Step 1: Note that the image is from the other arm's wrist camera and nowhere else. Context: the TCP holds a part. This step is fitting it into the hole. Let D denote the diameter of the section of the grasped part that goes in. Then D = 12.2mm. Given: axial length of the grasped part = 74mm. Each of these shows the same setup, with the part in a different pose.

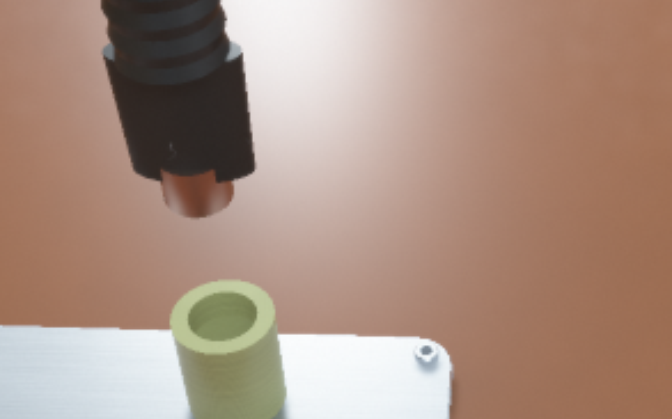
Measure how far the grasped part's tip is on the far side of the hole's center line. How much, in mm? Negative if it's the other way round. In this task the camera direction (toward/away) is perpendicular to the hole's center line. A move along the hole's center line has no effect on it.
0.0
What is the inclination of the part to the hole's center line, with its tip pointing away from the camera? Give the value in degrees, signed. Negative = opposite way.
0
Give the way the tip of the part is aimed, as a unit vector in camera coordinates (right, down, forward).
[0.04, 0.69, 0.72]

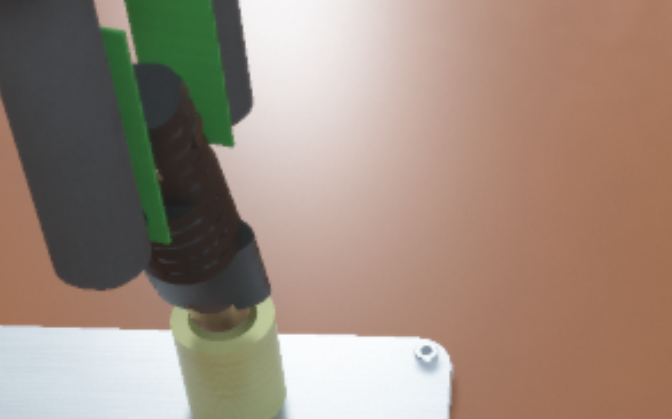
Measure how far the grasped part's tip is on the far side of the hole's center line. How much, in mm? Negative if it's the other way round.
0.3
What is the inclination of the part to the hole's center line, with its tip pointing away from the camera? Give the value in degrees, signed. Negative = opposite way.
22
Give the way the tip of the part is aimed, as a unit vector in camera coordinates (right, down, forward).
[0.06, 0.36, 0.93]

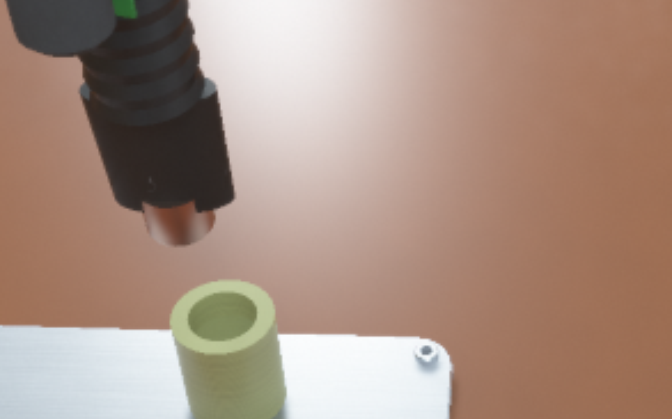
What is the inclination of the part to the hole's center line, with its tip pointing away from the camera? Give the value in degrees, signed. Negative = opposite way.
2
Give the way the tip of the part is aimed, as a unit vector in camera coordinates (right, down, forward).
[0.06, 0.66, 0.75]

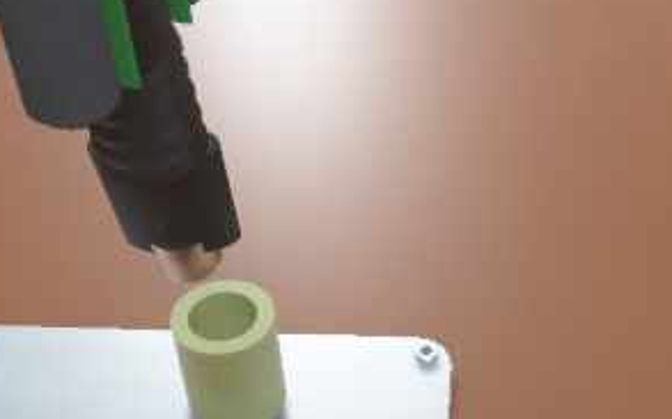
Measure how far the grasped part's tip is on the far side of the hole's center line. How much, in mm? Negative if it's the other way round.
2.7
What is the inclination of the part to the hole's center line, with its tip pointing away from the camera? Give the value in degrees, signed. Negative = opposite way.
8
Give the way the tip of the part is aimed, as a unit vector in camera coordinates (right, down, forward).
[0.08, 0.58, 0.81]
